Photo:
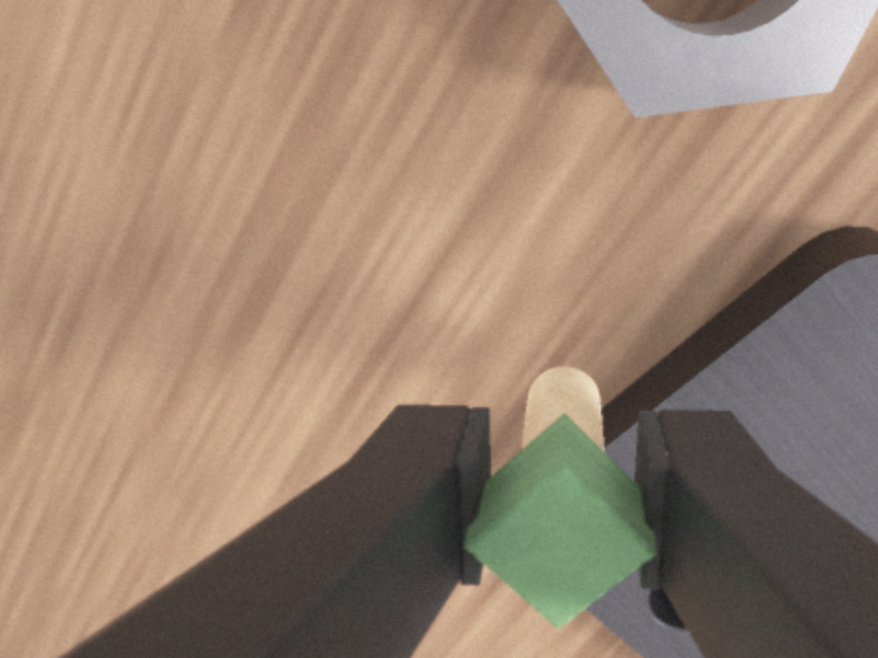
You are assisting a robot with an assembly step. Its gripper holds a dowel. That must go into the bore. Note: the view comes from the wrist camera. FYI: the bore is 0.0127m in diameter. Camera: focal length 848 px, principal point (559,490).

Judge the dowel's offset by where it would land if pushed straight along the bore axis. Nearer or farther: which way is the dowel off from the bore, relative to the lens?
Nearer

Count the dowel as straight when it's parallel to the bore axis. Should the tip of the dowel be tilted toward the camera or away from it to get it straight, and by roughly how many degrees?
Toward the camera, 5.8°

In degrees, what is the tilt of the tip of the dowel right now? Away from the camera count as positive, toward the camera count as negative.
+5.8°

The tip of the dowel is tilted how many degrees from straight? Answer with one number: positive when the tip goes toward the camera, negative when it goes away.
-5.8°

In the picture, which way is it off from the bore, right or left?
left

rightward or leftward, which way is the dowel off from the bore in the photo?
leftward
